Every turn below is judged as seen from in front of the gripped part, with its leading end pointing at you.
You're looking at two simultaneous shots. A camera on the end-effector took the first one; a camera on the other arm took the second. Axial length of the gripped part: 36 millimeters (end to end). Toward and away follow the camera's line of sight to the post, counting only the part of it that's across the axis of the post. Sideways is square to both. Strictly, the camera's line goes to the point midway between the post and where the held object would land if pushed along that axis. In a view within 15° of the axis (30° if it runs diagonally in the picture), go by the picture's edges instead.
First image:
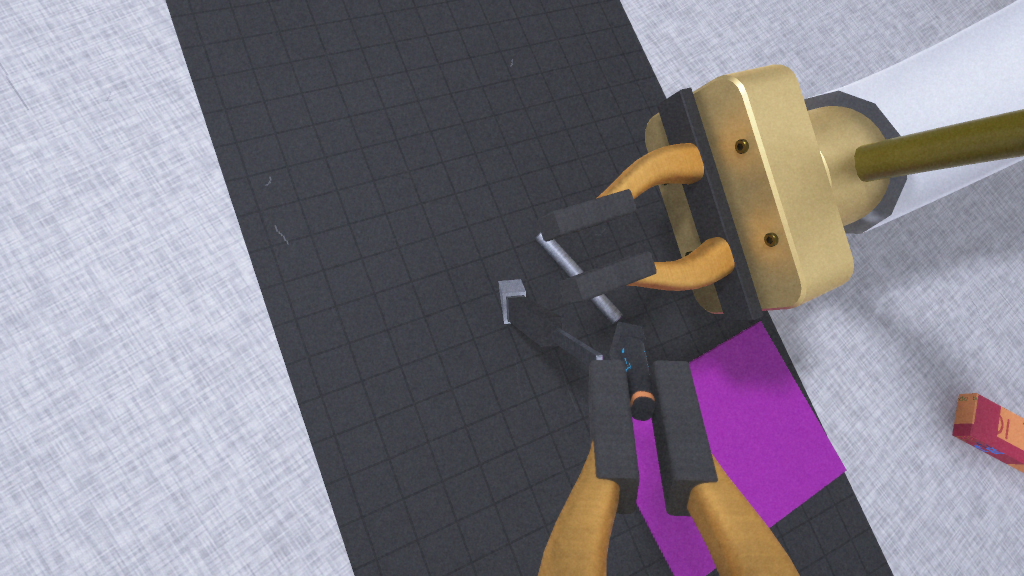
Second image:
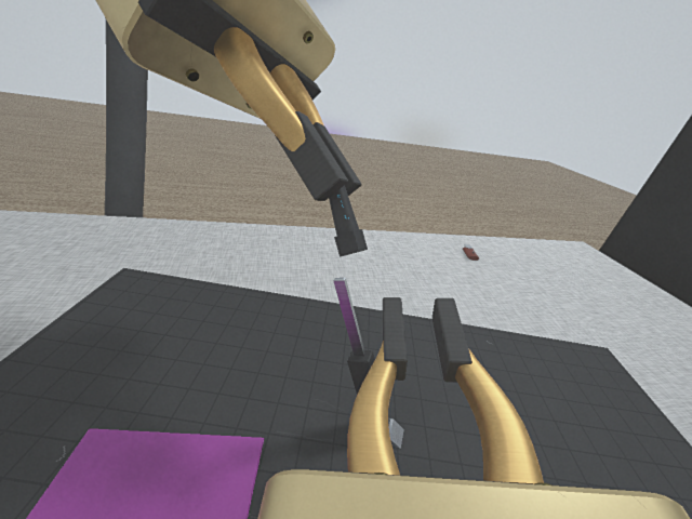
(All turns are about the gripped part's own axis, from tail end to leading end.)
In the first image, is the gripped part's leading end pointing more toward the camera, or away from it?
Away
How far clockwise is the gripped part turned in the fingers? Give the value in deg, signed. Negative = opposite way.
-12
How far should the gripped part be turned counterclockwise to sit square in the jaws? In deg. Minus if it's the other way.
-12
